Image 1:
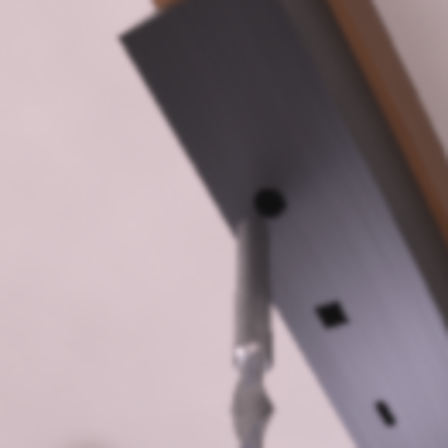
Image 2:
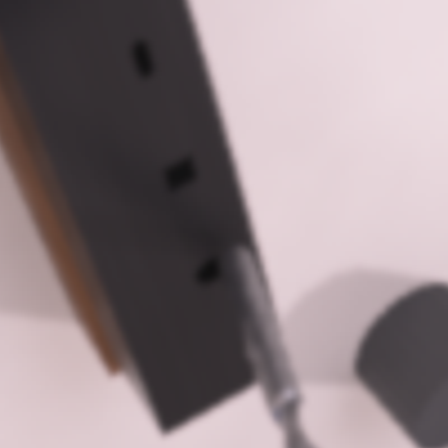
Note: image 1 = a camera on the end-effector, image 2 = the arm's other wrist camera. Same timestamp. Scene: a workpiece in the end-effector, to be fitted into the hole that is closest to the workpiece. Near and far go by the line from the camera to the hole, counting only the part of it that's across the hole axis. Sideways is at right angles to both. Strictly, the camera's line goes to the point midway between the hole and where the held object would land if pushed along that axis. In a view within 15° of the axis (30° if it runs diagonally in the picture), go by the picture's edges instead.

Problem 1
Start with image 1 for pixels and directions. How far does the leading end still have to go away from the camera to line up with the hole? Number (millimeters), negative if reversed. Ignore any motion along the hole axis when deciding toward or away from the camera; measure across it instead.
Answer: -4.1
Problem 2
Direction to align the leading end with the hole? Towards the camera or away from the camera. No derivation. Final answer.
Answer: towards
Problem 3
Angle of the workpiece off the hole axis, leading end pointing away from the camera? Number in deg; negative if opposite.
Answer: 8
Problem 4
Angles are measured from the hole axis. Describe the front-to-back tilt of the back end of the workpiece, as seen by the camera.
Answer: Leaning toward the camera
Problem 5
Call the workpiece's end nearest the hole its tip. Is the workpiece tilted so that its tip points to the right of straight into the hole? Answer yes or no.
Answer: no
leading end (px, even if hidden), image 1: (253, 230)
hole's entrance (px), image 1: (269, 203)
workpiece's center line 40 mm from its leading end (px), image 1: (253, 412)
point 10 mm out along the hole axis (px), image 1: (249, 236)
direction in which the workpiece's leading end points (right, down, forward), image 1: [0.00, -0.55, 0.84]
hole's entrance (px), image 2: (211, 270)
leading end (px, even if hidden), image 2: (234, 258)
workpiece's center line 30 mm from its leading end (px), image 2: (283, 399)
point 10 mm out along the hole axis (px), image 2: (243, 311)
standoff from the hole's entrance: 2.2 mm
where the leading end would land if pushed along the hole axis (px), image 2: (227, 249)
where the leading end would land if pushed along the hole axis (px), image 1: (257, 223)
